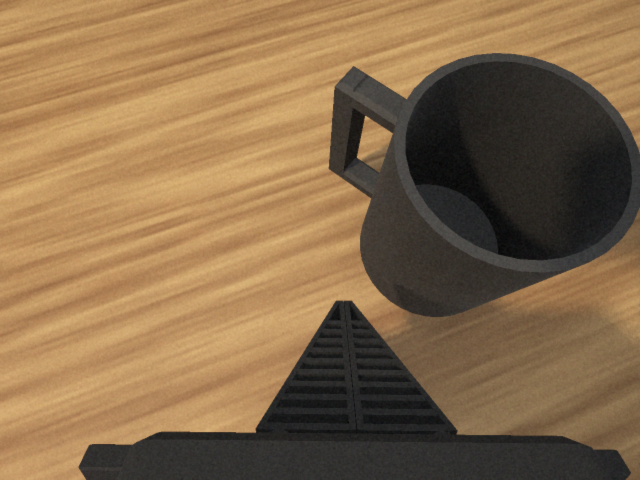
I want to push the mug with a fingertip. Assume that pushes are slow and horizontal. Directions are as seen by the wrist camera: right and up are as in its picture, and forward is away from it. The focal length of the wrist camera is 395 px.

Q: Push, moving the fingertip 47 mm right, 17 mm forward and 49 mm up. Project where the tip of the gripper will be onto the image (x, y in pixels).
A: (458, 186)

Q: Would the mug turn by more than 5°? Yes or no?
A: No

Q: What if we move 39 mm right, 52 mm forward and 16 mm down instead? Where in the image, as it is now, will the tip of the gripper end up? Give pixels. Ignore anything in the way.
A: (415, 328)

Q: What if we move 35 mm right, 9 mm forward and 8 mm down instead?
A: (432, 331)

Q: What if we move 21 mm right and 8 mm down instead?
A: (400, 336)

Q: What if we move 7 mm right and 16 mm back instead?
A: (367, 324)

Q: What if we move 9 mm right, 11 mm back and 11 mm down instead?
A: (371, 354)

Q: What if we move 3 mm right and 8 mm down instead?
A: (352, 336)

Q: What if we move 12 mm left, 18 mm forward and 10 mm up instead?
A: (311, 282)

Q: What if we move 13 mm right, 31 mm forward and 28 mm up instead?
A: (367, 238)
